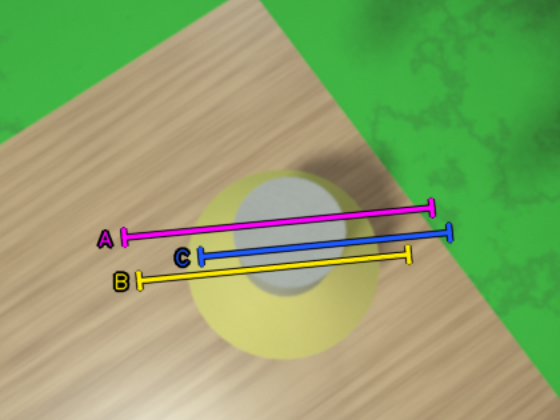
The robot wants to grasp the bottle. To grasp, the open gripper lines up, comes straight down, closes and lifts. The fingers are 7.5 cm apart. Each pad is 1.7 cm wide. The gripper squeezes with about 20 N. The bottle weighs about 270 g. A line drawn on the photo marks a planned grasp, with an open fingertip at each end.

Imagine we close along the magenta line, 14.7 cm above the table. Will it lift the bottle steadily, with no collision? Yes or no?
No
